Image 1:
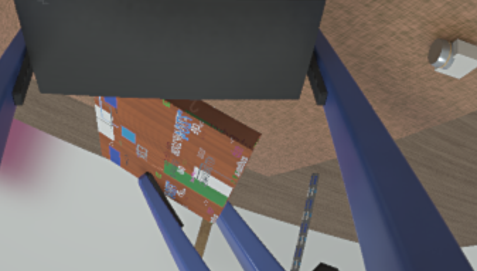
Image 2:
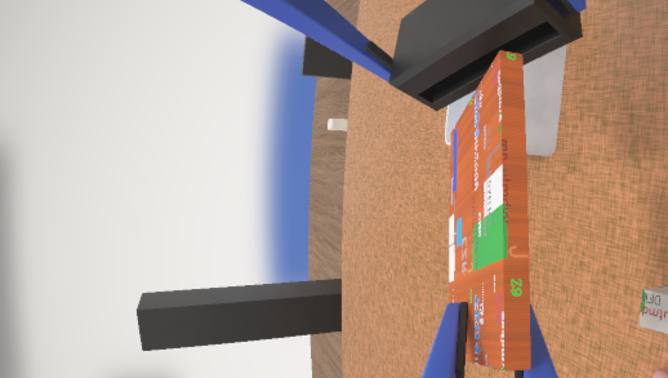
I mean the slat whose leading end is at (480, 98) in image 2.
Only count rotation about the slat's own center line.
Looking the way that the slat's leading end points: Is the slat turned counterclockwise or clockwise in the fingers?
clockwise
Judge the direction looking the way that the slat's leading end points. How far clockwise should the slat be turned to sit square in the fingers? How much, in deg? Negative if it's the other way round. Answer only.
-17.4
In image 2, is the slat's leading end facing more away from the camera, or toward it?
away
